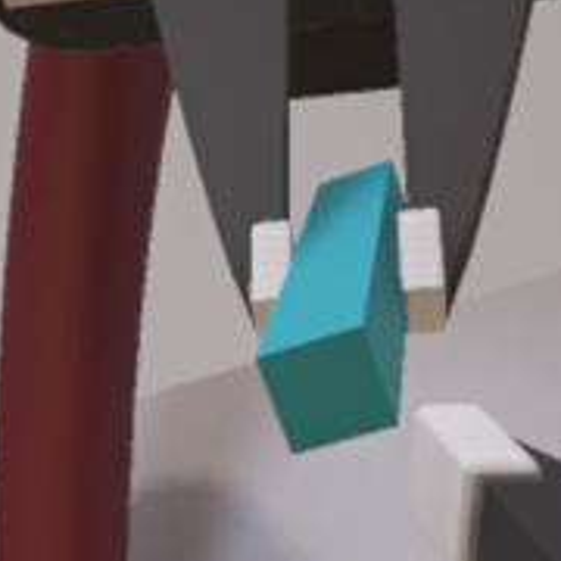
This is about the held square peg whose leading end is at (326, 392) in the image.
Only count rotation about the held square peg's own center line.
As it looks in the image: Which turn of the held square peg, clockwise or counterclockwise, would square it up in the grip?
Clockwise
